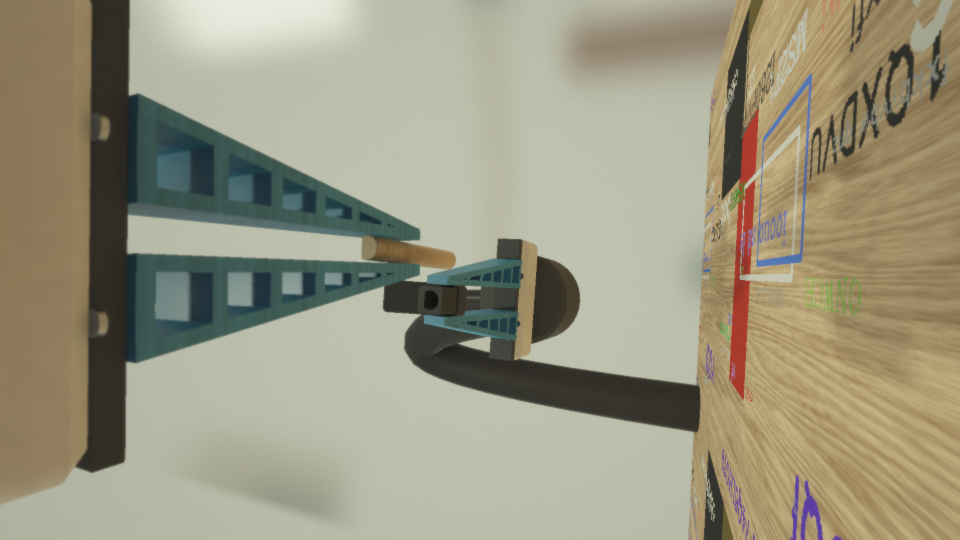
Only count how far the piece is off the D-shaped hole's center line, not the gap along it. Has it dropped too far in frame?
No

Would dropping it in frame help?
Yes

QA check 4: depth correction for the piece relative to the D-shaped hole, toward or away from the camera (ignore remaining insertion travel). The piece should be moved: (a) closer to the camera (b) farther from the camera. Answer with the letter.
b
